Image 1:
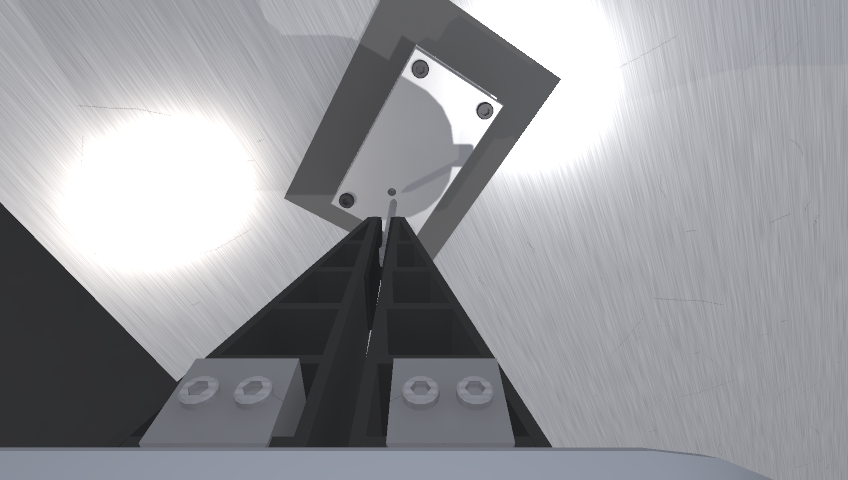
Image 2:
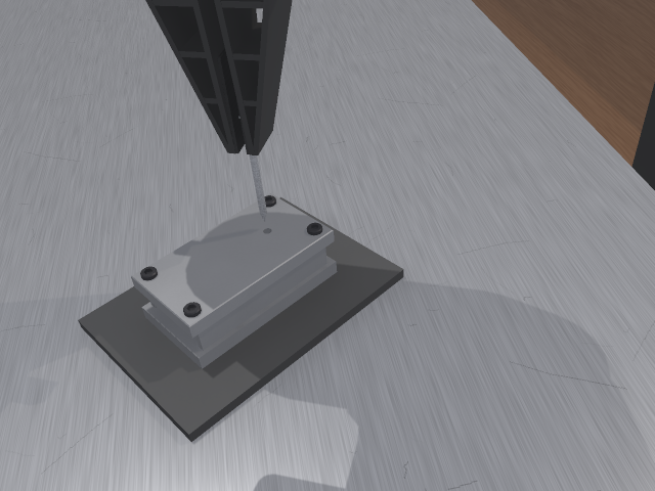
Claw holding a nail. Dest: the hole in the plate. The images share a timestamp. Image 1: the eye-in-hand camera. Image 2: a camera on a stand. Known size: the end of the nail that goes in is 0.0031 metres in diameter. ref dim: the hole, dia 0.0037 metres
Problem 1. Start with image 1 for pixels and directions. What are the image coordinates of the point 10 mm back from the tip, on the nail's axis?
x=392, y=207

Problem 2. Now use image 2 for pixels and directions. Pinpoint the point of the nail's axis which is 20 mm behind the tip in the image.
x=258, y=182

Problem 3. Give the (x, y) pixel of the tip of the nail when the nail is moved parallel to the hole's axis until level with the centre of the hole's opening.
x=266, y=228

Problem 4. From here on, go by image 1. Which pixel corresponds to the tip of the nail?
x=394, y=199

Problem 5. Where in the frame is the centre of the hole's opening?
x=391, y=192

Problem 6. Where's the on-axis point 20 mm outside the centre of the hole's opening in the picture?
x=388, y=210

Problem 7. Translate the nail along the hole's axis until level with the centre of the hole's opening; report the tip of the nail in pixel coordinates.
x=394, y=195

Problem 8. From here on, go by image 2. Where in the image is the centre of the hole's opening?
x=267, y=231

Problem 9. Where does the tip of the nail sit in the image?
x=264, y=221

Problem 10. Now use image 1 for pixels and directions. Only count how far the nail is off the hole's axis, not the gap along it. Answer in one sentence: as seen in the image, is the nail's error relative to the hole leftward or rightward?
Its error is rightward.

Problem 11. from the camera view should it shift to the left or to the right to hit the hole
to the left

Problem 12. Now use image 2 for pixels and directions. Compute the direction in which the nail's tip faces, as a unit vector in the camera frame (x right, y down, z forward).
[0.08, 0.75, 0.66]

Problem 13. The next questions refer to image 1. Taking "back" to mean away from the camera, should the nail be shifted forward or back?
forward

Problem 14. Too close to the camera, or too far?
Too far.

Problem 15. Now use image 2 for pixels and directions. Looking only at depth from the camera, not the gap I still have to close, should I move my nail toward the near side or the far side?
Toward the near side.
